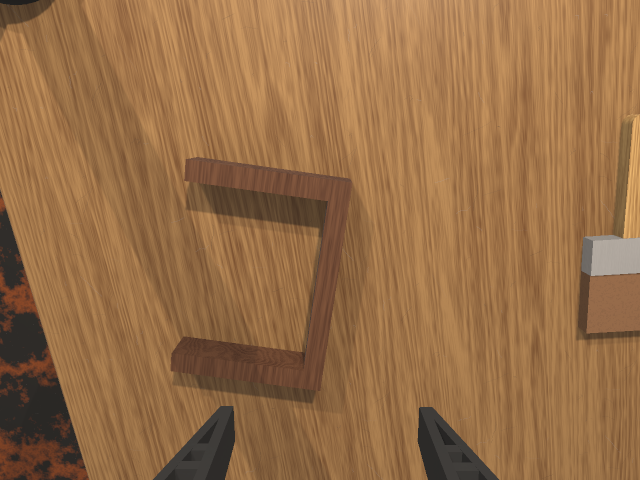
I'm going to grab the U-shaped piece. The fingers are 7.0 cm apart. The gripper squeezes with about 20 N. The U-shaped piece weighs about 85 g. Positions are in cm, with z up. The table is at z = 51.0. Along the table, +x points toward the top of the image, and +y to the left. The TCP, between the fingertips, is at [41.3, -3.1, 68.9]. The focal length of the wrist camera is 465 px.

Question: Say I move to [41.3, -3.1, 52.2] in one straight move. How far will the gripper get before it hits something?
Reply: All the way
